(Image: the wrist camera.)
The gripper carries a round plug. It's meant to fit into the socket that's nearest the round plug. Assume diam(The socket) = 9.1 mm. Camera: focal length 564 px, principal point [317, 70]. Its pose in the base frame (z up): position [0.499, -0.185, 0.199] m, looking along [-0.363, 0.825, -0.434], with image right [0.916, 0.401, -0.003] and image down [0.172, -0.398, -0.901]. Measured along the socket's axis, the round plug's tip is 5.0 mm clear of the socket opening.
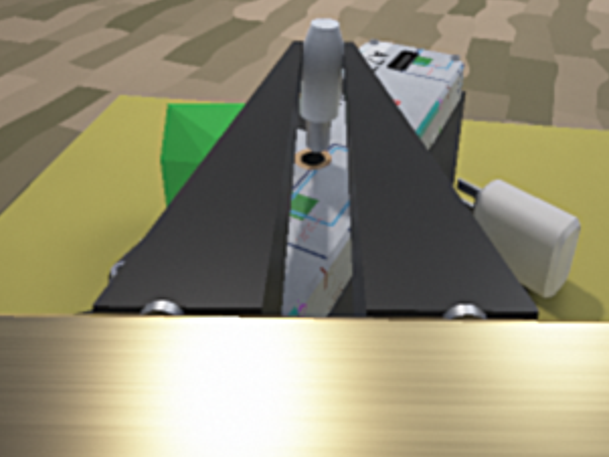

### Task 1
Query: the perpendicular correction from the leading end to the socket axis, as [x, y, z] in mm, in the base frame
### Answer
[-1.8, 0.2, 0.0]
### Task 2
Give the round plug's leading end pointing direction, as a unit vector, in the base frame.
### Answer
[-0.05, -0.03, -1.00]
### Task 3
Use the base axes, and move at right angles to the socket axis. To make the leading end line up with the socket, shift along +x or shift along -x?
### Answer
-x
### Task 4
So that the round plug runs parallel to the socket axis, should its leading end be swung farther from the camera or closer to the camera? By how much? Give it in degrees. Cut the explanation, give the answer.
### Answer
0°
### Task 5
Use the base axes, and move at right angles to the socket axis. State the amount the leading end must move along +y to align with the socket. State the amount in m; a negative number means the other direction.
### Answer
0.0002
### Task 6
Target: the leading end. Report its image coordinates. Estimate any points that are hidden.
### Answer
[317, 148]
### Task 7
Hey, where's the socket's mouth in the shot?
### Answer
[312, 158]
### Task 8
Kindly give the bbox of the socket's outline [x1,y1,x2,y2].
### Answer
[300, 151, 325, 166]
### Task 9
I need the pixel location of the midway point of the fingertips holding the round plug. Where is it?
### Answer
[323, 50]
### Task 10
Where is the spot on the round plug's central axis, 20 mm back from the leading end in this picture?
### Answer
[320, 96]
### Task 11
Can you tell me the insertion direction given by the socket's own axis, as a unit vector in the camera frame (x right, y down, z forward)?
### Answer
[0.00, 0.90, 0.43]
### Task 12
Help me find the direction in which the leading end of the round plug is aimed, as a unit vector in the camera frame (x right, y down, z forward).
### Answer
[-0.05, 0.90, 0.43]
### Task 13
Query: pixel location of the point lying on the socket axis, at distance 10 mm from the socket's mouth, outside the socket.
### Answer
[312, 134]
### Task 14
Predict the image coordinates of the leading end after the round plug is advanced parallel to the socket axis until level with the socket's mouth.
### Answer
[317, 160]
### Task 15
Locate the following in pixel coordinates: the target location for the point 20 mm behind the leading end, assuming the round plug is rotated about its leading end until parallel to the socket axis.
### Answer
[317, 97]
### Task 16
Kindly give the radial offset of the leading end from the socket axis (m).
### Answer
0.0018
